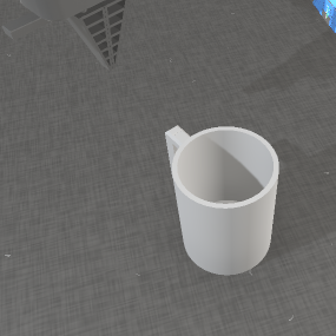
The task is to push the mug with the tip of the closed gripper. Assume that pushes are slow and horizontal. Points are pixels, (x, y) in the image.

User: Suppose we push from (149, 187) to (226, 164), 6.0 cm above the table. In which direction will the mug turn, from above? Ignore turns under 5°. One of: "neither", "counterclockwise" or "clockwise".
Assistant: clockwise

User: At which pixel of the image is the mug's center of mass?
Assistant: (220, 202)

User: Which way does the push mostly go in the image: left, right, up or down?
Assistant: right
